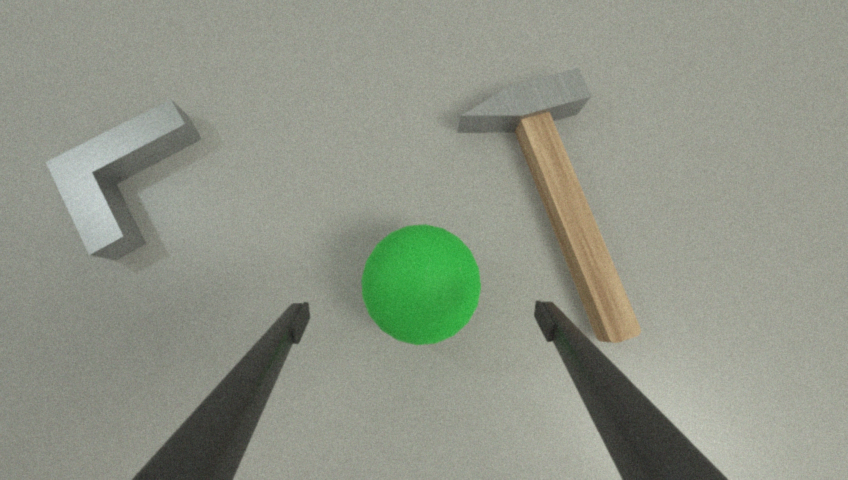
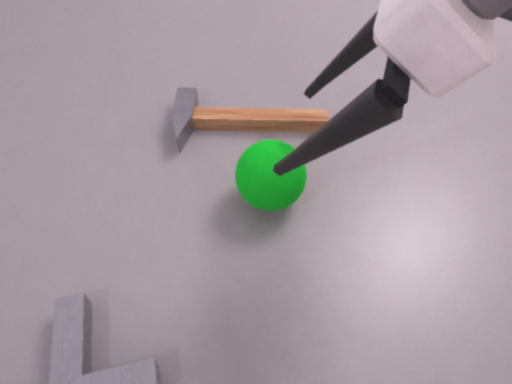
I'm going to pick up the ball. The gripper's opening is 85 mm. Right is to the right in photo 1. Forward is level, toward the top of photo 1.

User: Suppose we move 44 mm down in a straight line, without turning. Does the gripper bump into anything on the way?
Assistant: No.
